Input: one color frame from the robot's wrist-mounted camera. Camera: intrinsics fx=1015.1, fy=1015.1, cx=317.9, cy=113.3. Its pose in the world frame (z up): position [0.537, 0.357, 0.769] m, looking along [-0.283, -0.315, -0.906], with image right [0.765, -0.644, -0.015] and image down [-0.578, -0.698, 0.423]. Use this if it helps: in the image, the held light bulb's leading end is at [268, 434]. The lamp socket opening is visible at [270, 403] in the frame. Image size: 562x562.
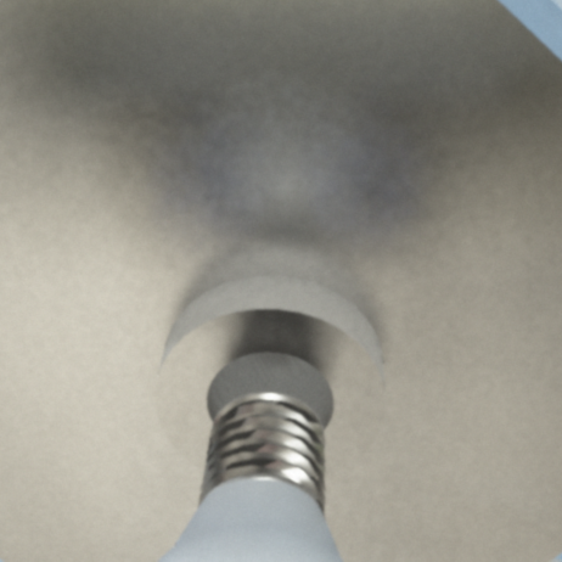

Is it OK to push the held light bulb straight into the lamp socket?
Yes. It's lined up and straight, so push it straight in.
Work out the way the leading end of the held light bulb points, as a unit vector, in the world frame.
[0.00, 0.00, -1.00]
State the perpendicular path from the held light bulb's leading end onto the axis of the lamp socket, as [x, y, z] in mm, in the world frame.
[0.2, 0.2, 0.0]
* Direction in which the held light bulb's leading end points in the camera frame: [0.02, -0.42, 0.91]
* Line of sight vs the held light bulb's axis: 43°
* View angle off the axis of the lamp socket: 41°
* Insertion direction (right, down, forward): [0.02, -0.42, 0.91]
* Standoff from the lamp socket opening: 4 mm
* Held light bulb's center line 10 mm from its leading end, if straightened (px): [261, 510]
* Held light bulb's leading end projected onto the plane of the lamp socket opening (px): [270, 405]
